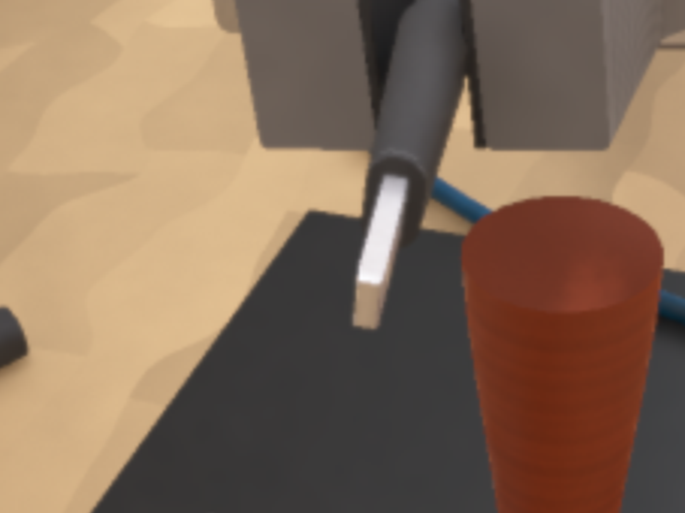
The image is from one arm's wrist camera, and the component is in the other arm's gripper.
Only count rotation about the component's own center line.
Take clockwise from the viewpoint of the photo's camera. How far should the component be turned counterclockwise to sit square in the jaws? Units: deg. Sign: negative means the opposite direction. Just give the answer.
13.5

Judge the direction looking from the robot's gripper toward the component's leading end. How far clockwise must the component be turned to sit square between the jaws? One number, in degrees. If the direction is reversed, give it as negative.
13.5

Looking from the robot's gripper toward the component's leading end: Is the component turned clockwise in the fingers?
no
